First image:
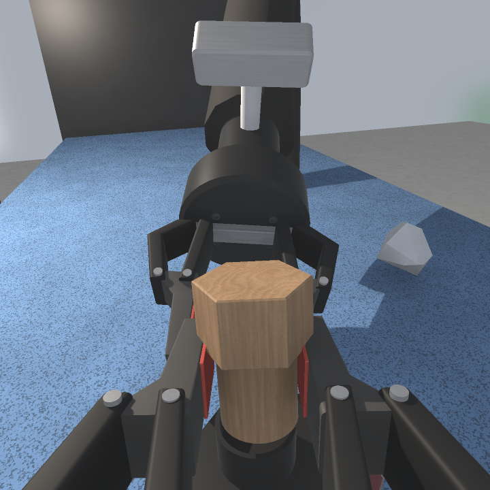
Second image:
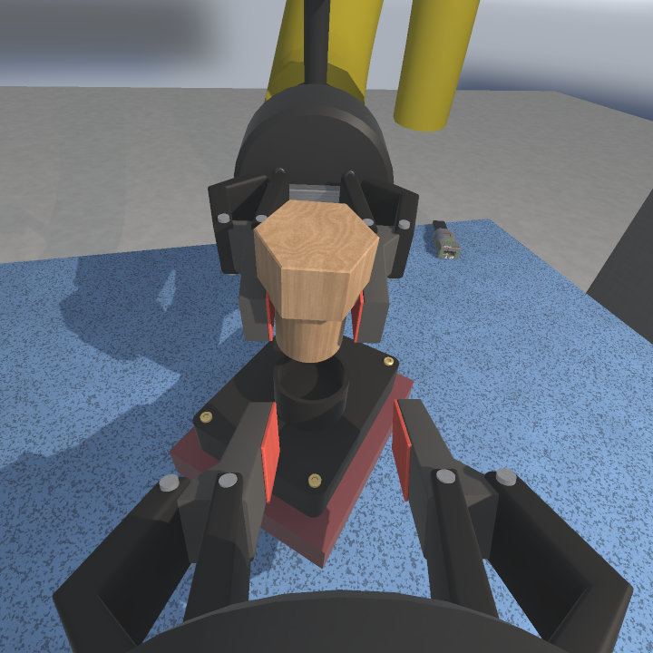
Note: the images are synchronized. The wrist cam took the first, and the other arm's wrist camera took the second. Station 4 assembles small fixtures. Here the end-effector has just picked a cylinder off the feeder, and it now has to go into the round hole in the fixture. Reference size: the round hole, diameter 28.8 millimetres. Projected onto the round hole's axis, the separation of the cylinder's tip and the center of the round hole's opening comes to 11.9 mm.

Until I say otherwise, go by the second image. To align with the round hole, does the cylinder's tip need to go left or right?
right
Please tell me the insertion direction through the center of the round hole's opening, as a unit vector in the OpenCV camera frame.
[-0.06, 0.74, 0.67]
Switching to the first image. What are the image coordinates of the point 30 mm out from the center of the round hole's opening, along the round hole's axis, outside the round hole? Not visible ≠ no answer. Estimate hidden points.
(253, 362)
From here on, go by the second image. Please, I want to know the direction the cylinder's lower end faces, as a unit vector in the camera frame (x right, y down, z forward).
[-0.08, 0.63, 0.78]
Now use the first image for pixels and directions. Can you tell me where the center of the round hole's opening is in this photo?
(255, 420)
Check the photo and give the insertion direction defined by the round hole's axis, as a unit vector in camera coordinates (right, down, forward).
[0.04, 0.90, 0.43]
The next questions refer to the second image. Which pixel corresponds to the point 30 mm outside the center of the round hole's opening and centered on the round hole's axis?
(314, 319)
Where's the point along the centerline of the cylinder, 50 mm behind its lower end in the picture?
(316, 243)
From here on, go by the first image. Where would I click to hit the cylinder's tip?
(259, 417)
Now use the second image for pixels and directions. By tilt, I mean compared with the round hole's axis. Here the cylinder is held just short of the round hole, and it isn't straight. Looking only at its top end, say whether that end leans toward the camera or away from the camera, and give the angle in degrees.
Toward the camera, 9°
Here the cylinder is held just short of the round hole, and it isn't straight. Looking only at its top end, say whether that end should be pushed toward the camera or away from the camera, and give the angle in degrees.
Away from the camera, 9°
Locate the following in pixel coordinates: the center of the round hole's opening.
(311, 372)
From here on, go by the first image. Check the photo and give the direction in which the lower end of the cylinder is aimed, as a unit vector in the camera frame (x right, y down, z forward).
[0.06, 0.96, 0.27]
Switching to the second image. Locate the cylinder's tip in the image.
(308, 337)
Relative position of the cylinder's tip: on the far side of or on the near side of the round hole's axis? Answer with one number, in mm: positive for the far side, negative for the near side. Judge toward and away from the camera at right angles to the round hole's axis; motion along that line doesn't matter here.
8.9
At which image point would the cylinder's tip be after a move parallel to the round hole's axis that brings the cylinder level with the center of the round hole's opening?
(308, 357)
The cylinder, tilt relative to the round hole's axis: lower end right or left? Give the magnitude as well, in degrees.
left, 1 deg
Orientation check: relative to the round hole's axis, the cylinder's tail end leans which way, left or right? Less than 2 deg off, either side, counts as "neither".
neither
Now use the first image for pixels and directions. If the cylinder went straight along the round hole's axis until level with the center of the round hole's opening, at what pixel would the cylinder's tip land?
(260, 440)
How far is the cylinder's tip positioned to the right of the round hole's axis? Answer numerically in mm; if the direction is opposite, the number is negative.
1.6
